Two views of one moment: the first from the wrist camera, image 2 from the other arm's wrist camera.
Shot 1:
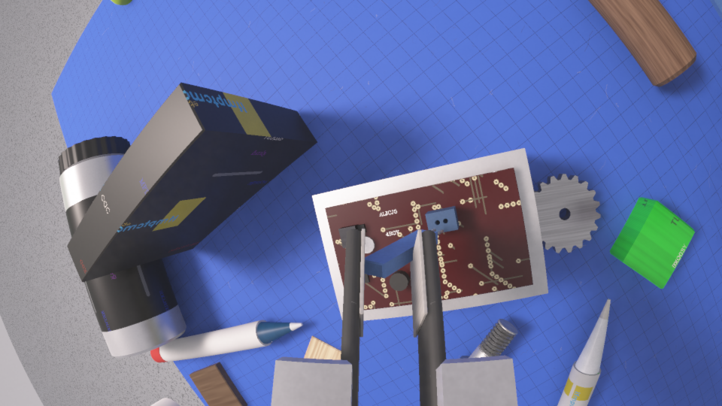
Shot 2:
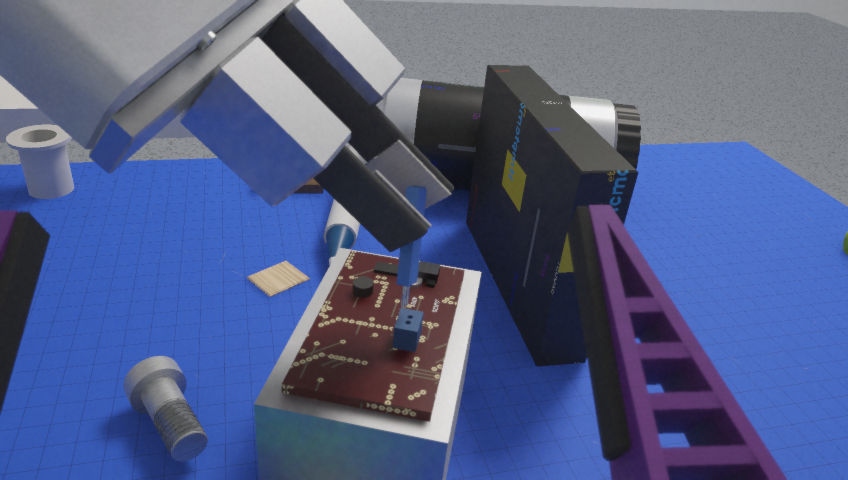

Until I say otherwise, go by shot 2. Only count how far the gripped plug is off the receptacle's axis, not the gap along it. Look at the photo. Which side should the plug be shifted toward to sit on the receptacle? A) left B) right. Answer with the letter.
B
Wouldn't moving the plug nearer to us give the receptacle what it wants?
Yes
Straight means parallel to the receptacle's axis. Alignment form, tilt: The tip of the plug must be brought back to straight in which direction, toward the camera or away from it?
The tip must be brought back 22° away from the camera.
